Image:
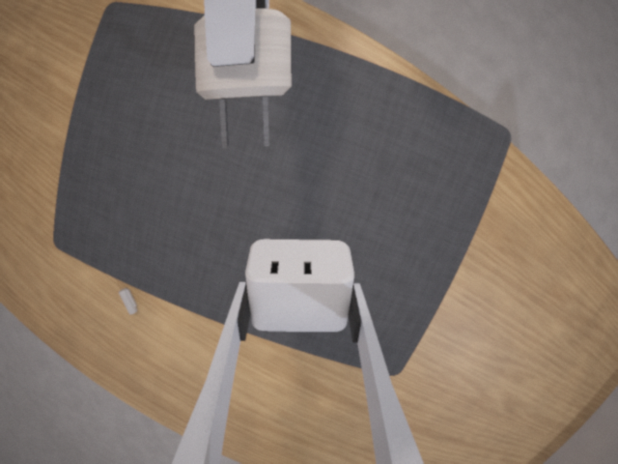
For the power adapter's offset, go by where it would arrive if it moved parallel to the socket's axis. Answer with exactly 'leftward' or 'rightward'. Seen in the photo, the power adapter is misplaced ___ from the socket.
leftward
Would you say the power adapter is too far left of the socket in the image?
Yes
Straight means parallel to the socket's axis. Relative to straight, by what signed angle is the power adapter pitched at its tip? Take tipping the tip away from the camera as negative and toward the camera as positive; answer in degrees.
+11°
